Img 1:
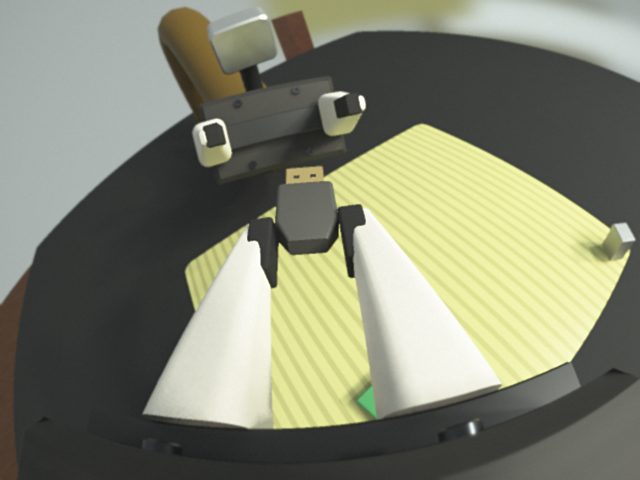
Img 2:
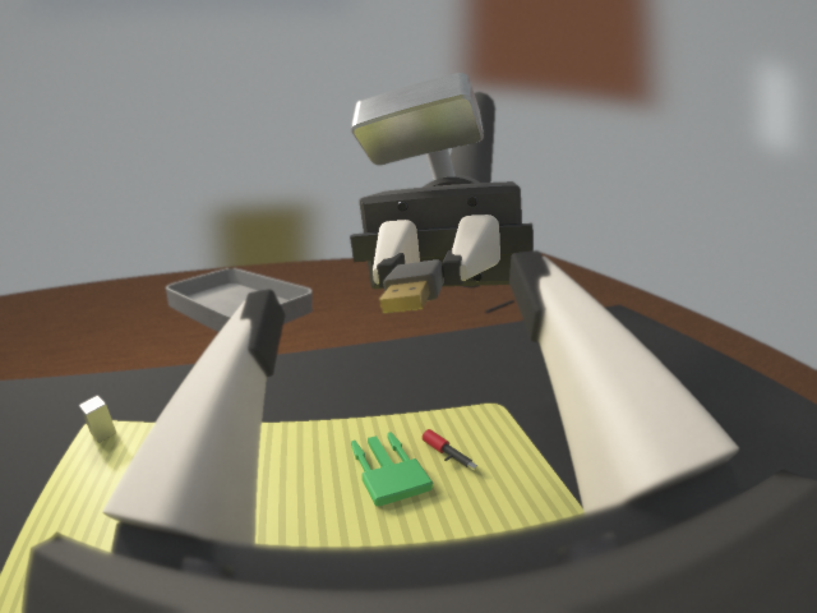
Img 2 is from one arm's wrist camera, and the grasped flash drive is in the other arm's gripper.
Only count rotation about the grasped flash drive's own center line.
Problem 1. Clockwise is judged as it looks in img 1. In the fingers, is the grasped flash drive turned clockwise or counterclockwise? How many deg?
5.0 degrees clockwise
